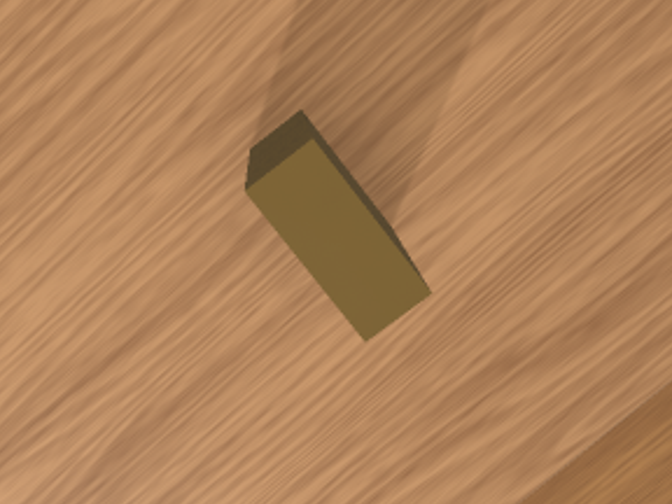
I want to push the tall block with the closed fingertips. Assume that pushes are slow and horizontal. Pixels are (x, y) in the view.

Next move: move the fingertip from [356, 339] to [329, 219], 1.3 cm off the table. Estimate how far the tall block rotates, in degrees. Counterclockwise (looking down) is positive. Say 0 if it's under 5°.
0
